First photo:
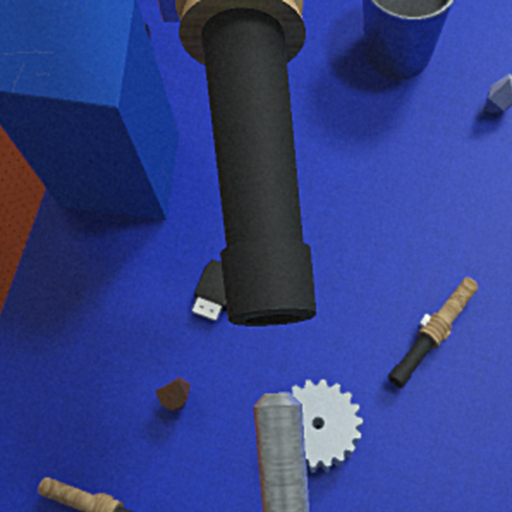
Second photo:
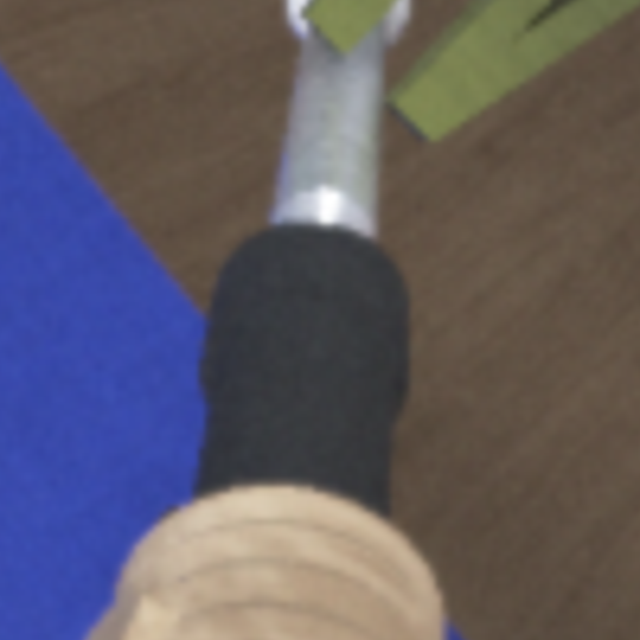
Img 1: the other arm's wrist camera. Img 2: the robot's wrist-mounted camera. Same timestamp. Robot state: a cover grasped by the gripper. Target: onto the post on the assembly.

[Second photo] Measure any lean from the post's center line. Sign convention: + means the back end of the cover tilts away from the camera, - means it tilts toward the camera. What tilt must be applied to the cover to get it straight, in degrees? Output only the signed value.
-3

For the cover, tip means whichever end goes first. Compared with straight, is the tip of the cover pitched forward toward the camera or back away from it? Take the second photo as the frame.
The tip is pitched forward toward the camera.
